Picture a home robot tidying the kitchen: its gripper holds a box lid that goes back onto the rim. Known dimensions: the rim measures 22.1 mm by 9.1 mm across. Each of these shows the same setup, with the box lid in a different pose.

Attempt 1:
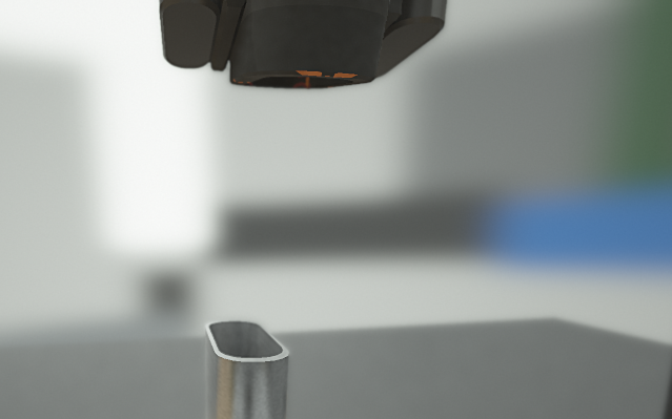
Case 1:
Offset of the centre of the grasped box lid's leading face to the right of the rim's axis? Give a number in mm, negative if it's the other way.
6

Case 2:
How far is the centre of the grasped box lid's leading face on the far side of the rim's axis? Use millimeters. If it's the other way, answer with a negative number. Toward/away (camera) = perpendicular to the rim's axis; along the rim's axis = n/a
2

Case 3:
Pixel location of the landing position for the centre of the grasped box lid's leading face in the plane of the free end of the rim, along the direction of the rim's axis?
(282, 334)

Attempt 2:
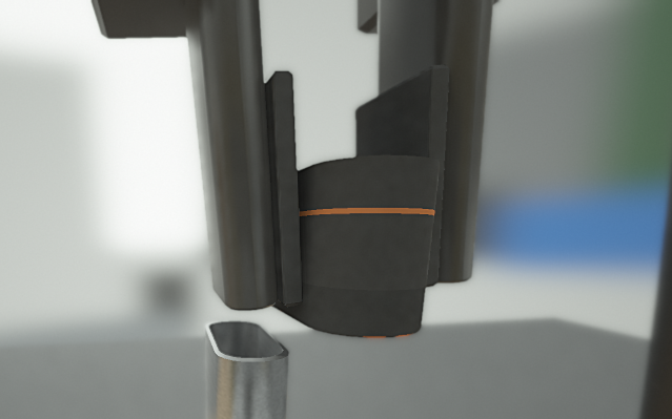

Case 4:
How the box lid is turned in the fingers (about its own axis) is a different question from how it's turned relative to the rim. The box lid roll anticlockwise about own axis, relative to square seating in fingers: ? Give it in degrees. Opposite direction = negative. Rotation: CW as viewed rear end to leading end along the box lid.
2.2

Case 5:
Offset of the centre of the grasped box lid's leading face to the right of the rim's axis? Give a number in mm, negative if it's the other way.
12

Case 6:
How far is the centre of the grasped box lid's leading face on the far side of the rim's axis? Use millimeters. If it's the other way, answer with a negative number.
3

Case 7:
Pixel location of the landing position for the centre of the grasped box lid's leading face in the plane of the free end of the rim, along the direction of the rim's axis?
(330, 335)

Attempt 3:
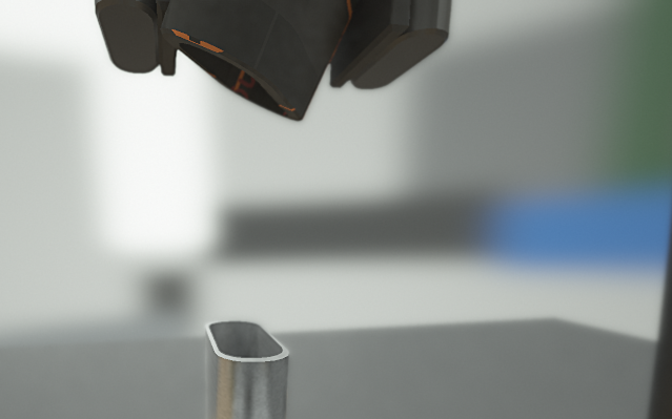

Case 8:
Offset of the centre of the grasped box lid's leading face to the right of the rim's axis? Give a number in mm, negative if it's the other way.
0

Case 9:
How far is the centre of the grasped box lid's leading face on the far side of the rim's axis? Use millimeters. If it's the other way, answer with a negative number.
2

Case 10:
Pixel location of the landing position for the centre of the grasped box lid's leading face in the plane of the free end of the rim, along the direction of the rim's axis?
(238, 333)

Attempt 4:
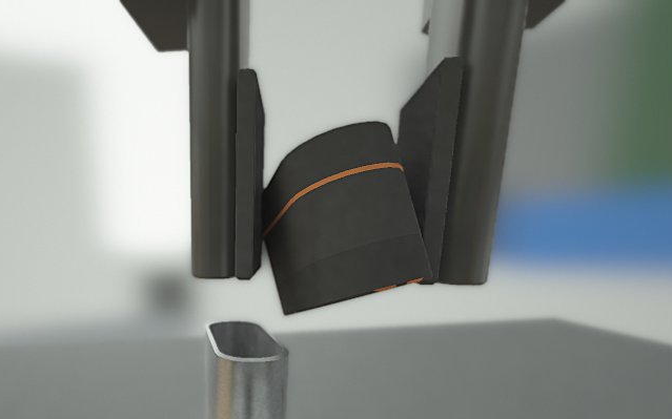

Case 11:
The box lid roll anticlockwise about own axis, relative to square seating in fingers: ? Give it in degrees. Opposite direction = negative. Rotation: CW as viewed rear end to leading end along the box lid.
17.4

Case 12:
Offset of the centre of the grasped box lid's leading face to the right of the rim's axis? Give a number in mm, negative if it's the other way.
14

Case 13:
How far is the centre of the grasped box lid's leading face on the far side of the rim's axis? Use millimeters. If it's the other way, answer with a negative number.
4

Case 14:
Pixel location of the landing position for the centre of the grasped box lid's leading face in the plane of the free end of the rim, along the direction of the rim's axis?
(343, 334)

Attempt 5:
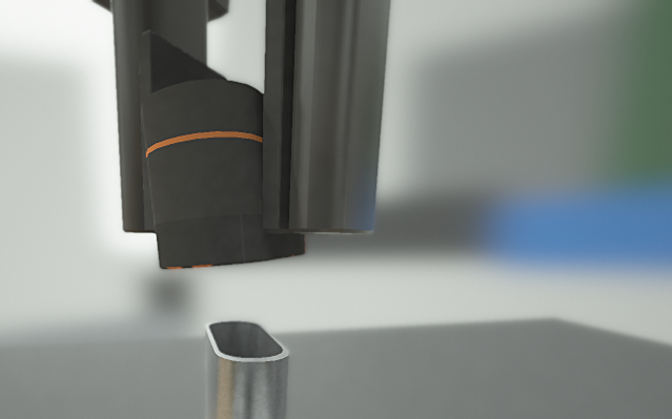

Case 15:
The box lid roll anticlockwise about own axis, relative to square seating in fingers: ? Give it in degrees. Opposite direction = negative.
6.9

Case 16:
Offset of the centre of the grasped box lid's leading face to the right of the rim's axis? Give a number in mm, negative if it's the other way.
0

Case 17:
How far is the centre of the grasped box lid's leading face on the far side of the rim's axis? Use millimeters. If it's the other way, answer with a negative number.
2

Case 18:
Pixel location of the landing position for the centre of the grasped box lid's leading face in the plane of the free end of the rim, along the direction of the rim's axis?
(239, 332)

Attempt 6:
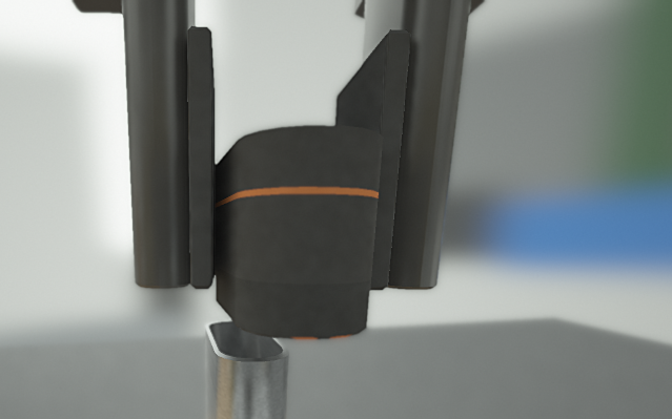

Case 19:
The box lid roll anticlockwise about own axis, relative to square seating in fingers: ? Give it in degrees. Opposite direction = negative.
9.6

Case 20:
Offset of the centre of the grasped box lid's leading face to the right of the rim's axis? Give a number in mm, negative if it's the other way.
5

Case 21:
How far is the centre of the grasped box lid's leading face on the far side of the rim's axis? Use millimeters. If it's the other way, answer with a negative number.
-4

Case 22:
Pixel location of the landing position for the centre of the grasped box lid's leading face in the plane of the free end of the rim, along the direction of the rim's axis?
(278, 345)

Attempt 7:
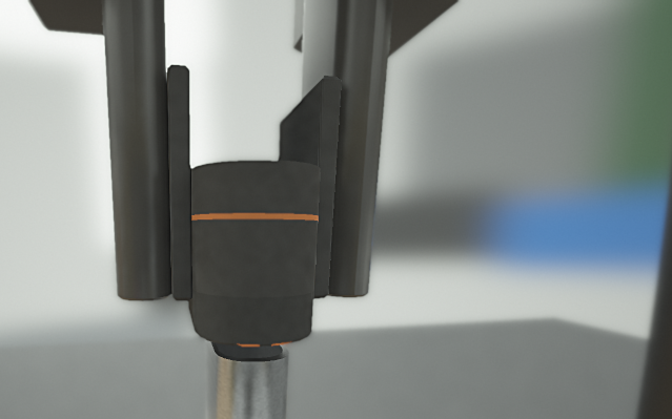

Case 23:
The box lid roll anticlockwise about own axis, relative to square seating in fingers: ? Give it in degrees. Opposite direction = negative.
0.0

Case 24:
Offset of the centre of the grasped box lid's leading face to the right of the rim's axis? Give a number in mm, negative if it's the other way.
0

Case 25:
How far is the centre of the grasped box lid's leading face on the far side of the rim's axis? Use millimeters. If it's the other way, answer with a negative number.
0

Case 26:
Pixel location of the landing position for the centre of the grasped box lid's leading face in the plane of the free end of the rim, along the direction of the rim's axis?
(241, 336)

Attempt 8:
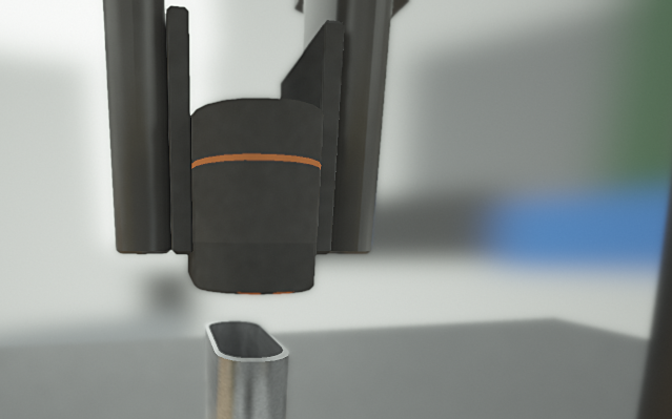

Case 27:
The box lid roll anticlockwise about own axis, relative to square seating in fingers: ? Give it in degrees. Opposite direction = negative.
0.0

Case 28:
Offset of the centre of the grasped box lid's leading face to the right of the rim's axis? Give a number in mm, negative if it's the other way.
0

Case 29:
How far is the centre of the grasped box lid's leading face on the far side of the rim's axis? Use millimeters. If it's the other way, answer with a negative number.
0

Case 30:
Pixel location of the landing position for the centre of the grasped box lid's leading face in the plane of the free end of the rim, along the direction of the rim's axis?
(241, 336)
